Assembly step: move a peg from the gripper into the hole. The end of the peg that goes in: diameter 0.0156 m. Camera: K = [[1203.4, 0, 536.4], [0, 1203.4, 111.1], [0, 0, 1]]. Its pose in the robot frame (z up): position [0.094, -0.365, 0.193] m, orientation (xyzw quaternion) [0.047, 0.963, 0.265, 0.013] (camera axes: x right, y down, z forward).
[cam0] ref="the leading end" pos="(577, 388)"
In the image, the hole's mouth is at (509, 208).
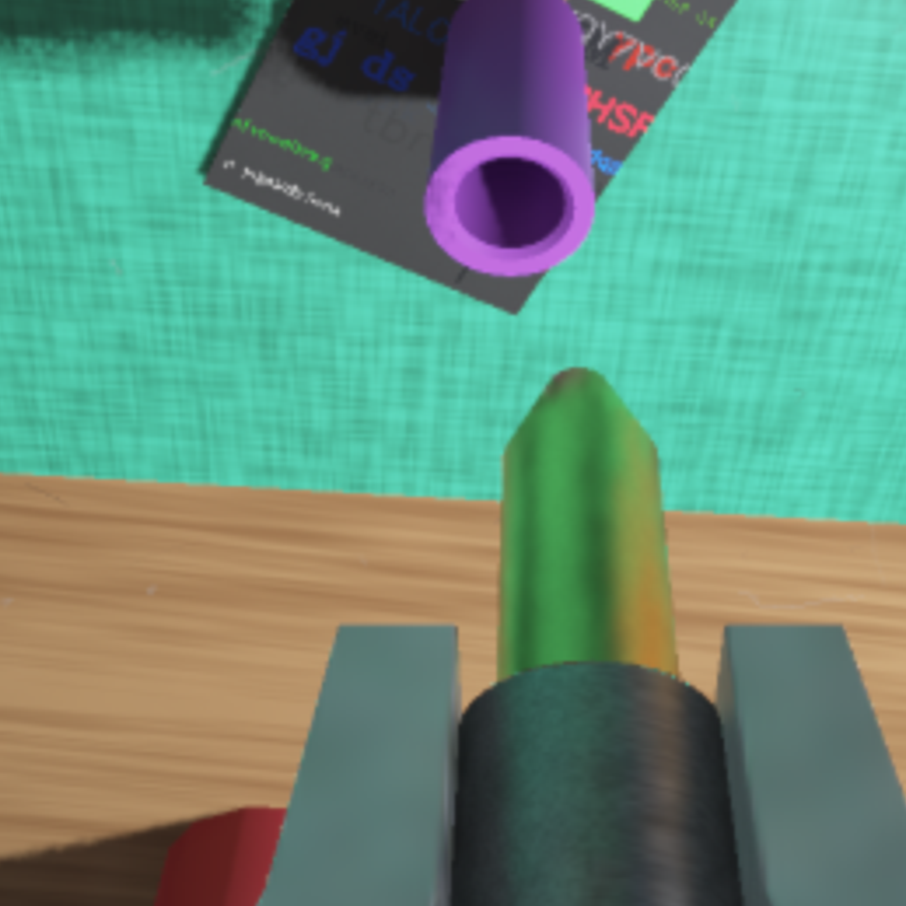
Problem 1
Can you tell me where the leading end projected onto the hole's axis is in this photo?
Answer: (501, 444)
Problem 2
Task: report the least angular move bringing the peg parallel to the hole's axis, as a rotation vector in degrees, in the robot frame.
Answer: [6, -1, 0]
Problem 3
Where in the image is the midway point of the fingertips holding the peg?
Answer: (588, 704)
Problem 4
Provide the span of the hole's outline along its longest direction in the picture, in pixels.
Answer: 112 px
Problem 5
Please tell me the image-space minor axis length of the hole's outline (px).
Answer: 91 px
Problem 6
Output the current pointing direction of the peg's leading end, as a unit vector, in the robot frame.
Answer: [-0.01, -0.11, -0.99]
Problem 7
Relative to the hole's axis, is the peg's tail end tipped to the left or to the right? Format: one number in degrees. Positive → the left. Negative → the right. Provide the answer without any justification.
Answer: 0
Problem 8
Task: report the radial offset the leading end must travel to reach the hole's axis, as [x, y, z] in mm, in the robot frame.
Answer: [8.9, 7.5, 0.0]
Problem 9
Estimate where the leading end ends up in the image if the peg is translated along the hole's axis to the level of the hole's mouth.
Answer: (568, 159)
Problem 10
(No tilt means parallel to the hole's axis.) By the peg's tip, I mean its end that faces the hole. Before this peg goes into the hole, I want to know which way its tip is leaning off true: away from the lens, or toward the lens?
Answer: Toward the lens
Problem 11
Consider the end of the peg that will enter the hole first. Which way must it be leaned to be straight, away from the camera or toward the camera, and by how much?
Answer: Away from the camera, 6°
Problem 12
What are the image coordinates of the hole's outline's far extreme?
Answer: (510, 253)
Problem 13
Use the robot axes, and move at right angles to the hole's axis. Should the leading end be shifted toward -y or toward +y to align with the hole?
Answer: +y
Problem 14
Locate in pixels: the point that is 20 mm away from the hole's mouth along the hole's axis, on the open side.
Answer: (506, 300)
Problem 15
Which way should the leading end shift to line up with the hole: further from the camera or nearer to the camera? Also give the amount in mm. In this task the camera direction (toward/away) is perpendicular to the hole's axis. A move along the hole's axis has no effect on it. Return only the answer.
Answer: Further, 8 mm
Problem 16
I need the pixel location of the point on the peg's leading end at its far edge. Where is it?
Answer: (577, 408)
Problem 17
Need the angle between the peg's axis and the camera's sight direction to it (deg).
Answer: 50 degrees
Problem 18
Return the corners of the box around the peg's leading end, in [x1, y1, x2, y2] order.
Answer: [547, 367, 608, 408]
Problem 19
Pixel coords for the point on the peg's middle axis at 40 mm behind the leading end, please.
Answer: (591, 782)
